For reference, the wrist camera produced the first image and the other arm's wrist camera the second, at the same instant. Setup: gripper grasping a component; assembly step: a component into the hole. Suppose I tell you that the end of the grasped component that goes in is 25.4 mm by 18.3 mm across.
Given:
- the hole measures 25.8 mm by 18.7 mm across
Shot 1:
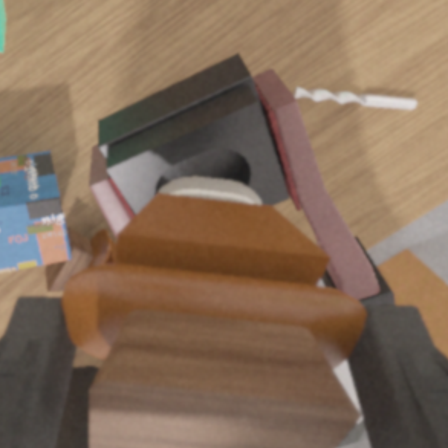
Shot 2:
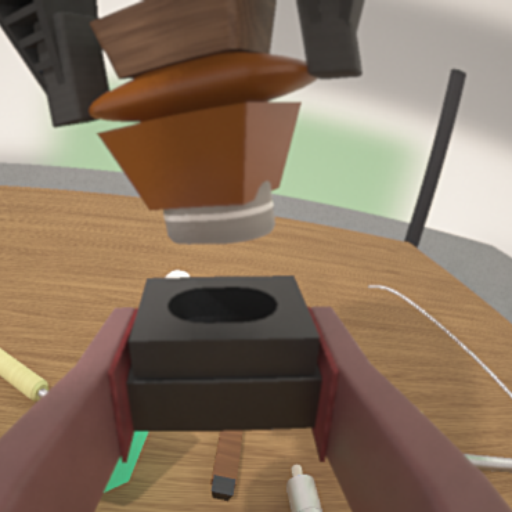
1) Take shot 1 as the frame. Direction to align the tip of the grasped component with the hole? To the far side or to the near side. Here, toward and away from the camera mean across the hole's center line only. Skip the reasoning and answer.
Far side
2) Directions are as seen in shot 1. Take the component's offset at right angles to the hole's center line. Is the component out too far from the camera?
No
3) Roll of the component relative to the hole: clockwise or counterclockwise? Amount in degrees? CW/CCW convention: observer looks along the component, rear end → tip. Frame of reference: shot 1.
Clockwise, 30°
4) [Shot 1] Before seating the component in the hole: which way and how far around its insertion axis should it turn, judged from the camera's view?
counterclockwise 30°
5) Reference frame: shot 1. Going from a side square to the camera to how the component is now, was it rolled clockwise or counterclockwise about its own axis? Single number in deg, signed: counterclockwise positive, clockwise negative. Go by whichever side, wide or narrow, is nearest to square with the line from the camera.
-11
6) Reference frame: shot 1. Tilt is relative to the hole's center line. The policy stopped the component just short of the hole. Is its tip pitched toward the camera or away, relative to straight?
Its tip is pitched away from the camera.
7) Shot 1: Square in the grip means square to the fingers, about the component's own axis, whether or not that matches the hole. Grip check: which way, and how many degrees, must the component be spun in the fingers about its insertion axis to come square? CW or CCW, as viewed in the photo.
CCW 8°
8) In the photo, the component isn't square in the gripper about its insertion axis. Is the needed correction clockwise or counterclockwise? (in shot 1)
Counterclockwise
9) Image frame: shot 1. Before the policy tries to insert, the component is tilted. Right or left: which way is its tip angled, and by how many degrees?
Right, 9 degrees
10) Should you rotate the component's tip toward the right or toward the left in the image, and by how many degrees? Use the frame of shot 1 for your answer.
Toward the left, 9°
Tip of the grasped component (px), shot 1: (206, 210)
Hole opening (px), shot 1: (202, 185)
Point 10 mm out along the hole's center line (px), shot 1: (209, 209)
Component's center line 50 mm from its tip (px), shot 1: (212, 416)
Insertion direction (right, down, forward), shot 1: [-0.10, -0.68, 0.73]
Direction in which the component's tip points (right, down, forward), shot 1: [0.06, -0.67, 0.74]
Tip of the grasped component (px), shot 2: (221, 233)
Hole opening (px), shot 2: (222, 303)
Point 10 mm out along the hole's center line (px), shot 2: (222, 263)
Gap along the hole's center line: 15.5 mm
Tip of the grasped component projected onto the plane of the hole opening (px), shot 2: (221, 294)
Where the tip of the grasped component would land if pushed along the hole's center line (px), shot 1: (195, 171)
